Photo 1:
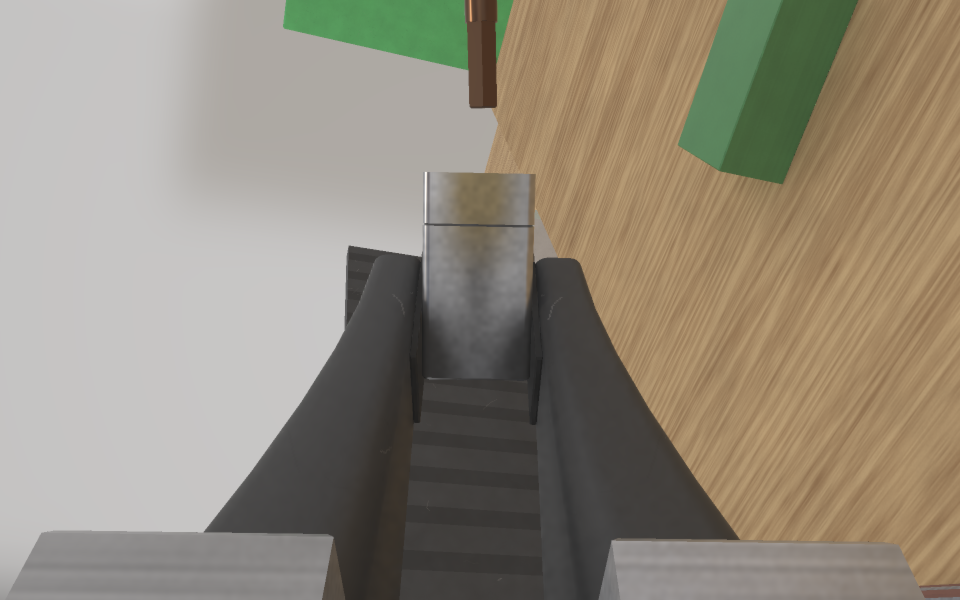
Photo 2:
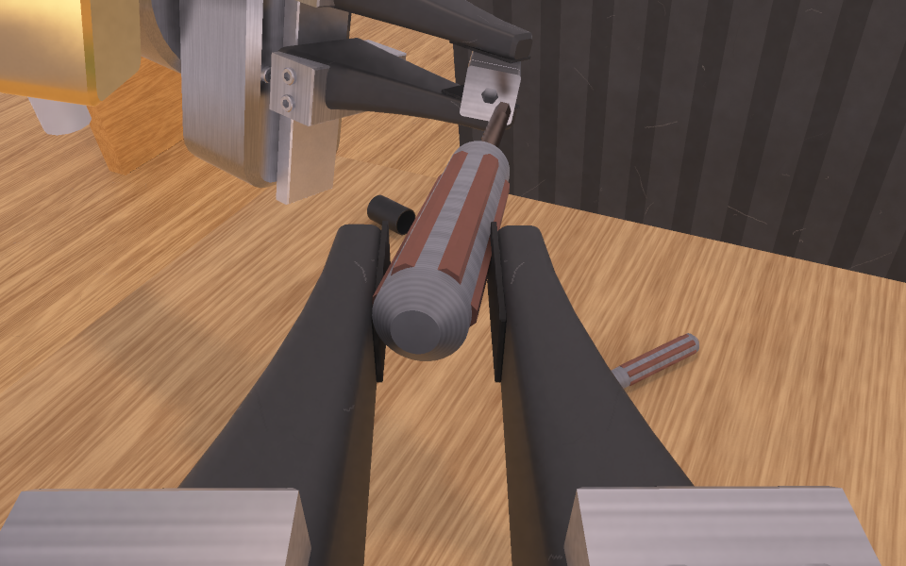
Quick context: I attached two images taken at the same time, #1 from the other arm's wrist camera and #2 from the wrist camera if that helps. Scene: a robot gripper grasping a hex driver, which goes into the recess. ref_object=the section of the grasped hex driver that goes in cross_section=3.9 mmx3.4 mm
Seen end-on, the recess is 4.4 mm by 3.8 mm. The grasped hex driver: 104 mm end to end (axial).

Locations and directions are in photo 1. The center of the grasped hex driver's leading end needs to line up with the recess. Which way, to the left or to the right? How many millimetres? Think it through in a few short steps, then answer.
Tip at (483, 108), recess at (479, 172)
Gap along the axis ≈ 7.9 mm
Pushed straight in, it lands at (482, 173)
Its miss has a component of 2.6 px to the right
Scale that way ≈ 8.12 px/mm
Offset = 2.6 / 8.12 = 0.3 mm
Answer: left, 0.3 mm

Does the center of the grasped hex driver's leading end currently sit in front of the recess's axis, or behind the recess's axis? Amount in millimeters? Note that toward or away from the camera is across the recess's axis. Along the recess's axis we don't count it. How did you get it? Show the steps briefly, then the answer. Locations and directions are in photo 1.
Photo 1: tip at (483, 108), recess at (479, 172)
Photo 2: tip at (503, 109), recess at (489, 95)
Let g be the gap along the axis, d the offset away from photo 1's camera, and s the offset to the right in photo 1
s ≈ 0.3 mm
In photo 1 it looks 7.9 mm out along the axis: 1.0 g = 7.9
In photo 2 it looks 3.7 mm across the axis (right is positive): 1.0 d - 0.07 s = 3.7
Solving: g = 7.9 mm, d = 3.7 mm
Answer: behind, 3.7 mm
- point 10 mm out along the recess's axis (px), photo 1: (481, 87)
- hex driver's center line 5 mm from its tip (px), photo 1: (482, 66)
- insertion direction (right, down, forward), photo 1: [-0.02, 0.99, 0.16]
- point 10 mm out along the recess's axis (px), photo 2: (488, 107)
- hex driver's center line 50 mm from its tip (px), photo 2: (477, 175)
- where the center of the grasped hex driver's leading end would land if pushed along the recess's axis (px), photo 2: (504, 99)
